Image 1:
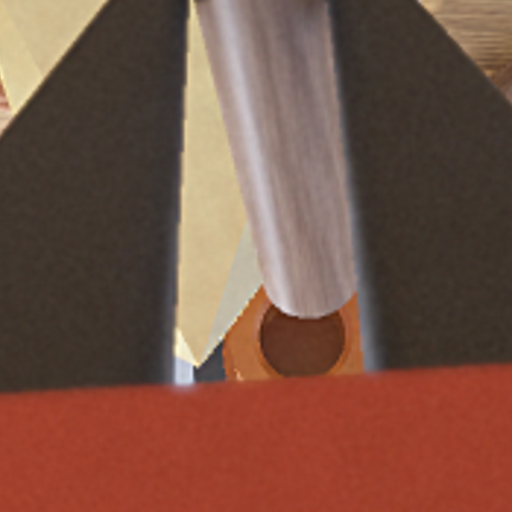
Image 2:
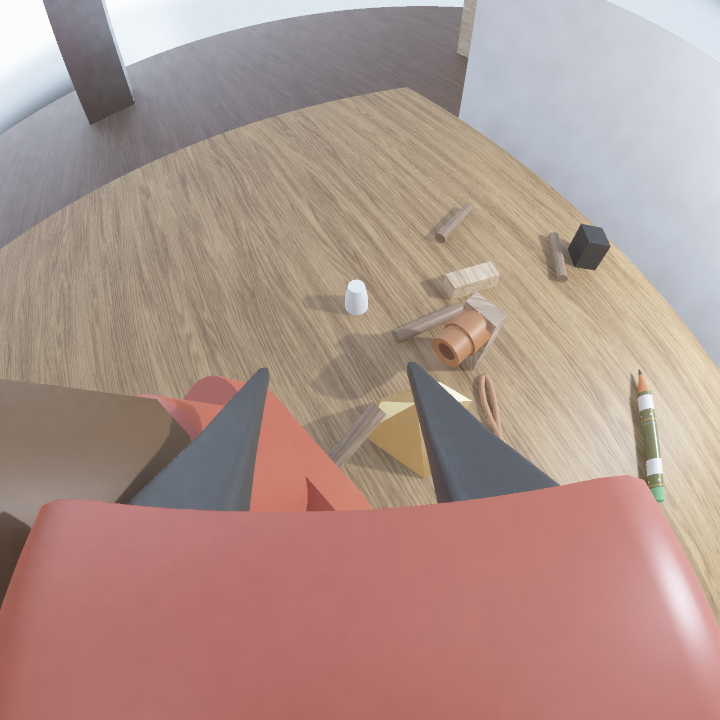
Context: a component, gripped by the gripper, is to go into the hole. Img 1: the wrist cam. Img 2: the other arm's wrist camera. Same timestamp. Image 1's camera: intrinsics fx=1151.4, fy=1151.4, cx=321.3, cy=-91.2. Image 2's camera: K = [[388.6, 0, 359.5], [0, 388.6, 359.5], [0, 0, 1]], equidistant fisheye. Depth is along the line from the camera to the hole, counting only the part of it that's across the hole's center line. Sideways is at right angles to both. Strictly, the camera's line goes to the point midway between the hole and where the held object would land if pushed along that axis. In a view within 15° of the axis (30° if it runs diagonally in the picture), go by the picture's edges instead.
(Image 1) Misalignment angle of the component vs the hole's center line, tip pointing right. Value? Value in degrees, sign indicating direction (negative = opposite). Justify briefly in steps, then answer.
Tip at [311, 270]
50 mm back along its center line: [265, 21]
If it were straight, that would be at [320, 151]
The difference has a component of 56.4 px left
At about 10.45 px/mm, that's 56.4 / 10.45 = 5.4 mm
Its back end leans asin(5.4 / 50) = 6° that way, so its tip points right
So: 6
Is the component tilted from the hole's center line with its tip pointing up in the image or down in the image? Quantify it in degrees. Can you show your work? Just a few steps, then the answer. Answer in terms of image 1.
Tip at [311, 270]
50 mm back along its center line: [265, 21]
If it were straight, that would be at [320, 151]
The difference has a component of 138.6 px up in the image
At about 9.88 px/mm, that's 138.6 / 9.88 = 14.0 mm
Its back end leans asin(14.0 / 50) = 16° that way, so its tip points down in the image
So: Down, 16 degrees
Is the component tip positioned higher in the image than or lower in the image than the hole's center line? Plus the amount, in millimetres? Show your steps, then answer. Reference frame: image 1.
Tip at [311, 270], hole at [302, 333]
Gap along the axis ≈ 67.5 mm
Pushed straight in, it lands at [305, 351]
Its miss has a component of 18.0 px down in the image
Scale that way ≈ 5.82 px/mm
Offset = 18.0 / 5.82 = 3.1 mm
So: Lower, 3.1 mm
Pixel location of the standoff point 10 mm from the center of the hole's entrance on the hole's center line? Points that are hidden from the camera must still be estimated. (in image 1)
[303, 324]
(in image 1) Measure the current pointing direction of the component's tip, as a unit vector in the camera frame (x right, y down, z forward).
[0.08, 0.71, 0.70]
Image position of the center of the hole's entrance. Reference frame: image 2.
[445, 352]
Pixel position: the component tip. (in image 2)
[379, 408]
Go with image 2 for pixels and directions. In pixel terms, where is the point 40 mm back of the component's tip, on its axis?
[341, 453]
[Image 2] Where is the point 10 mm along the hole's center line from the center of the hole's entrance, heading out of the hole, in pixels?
[436, 360]
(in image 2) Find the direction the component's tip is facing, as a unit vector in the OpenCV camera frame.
[0.65, -0.76, 0.08]
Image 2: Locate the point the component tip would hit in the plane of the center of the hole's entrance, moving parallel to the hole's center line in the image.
[445, 350]
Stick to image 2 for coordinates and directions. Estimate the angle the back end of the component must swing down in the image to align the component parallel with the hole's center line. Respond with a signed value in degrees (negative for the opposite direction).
-9
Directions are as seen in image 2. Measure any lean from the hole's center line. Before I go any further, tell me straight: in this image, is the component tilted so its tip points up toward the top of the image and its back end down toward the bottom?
Yes
